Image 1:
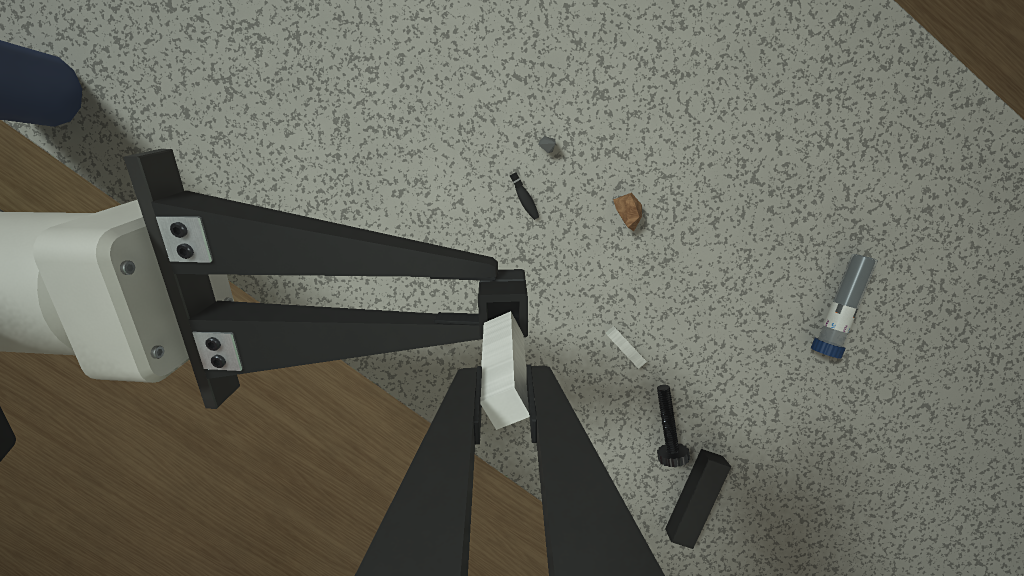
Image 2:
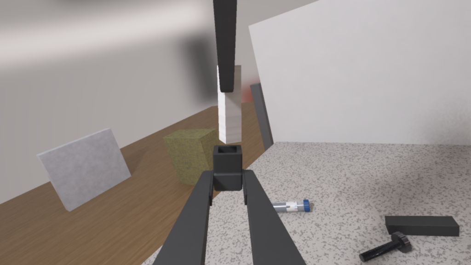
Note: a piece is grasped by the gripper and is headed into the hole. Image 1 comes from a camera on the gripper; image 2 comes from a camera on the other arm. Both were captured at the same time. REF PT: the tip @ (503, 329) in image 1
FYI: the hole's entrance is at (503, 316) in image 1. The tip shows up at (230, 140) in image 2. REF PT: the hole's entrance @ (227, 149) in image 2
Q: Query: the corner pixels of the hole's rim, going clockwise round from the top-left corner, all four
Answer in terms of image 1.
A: (486, 302), (519, 301), (520, 330), (487, 331)

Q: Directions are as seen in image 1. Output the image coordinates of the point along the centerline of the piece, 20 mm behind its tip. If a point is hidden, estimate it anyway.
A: (504, 361)

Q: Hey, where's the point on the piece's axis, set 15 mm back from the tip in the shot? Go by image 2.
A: (229, 115)

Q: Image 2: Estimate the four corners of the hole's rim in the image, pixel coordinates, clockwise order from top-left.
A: (218, 146), (236, 146), (237, 152), (217, 153)

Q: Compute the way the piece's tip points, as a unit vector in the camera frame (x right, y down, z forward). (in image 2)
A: [0.01, 0.96, 0.27]

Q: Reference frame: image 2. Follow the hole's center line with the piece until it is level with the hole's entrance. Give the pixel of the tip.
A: (230, 149)

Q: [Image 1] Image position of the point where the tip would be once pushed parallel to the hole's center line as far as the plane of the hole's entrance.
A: (503, 321)

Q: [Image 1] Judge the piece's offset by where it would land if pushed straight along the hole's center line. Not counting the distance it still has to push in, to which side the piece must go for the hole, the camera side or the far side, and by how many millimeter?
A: To the camera side, 1.7 mm.

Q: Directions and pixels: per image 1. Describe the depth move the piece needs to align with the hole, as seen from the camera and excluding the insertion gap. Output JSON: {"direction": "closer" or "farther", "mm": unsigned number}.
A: {"direction": "closer", "mm": 1.7}

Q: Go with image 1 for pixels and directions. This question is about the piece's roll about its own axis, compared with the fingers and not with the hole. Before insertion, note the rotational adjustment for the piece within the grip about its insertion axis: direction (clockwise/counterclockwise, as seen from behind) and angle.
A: Clockwise, 24°

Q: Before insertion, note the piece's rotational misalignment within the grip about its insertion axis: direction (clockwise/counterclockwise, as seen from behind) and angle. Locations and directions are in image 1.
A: Counterclockwise, 24°

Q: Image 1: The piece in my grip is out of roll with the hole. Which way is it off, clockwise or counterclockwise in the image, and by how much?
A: Counterclockwise, by 24°.

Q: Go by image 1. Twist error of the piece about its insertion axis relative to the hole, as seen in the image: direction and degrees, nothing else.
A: counterclockwise 24°

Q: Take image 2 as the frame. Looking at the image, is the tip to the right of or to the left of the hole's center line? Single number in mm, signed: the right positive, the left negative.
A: +1.7

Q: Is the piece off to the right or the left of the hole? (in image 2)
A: It's off to the right.
